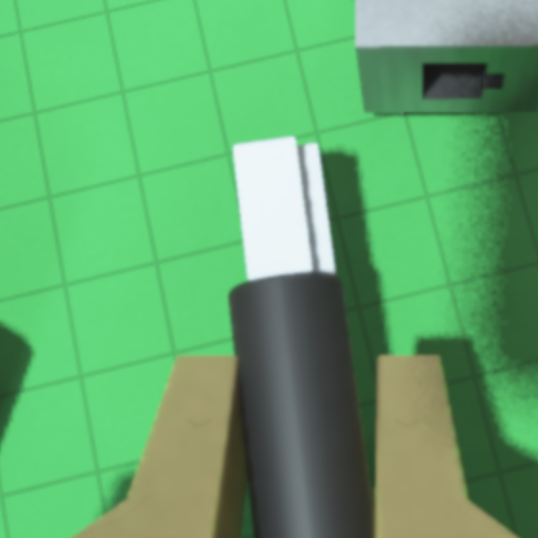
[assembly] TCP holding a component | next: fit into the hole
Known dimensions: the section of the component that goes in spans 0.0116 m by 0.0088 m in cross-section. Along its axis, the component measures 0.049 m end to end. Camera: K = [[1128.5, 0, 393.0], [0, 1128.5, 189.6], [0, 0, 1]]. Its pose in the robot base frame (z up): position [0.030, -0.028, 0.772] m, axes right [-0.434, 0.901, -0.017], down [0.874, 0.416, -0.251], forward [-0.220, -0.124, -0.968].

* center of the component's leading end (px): (269, 155)
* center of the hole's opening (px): (453, 81)
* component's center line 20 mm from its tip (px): (291, 332)
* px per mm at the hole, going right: 8.8
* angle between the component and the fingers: 36 degrees
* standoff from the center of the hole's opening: 8.6 mm
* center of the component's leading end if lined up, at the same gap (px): (454, 154)
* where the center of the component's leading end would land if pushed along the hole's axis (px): (271, 82)
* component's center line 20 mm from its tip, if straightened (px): (264, 334)

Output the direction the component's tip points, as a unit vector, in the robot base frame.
[-0.83, -0.56, -0.01]

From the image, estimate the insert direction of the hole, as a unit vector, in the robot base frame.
[-0.90, -0.43, 0.00]

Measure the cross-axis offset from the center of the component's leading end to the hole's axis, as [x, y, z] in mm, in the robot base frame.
[-9.0, 18.6, 0.0]

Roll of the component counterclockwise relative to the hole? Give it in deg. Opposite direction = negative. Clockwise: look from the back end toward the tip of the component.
-1

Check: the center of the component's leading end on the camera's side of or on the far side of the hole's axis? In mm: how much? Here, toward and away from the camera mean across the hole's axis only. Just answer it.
1.0 mm to the far side

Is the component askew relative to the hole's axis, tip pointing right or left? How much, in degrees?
8 degrees left

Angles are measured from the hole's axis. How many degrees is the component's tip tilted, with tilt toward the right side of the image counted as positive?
-8°

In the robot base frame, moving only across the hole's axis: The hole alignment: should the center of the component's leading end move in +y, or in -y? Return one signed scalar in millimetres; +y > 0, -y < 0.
18.6
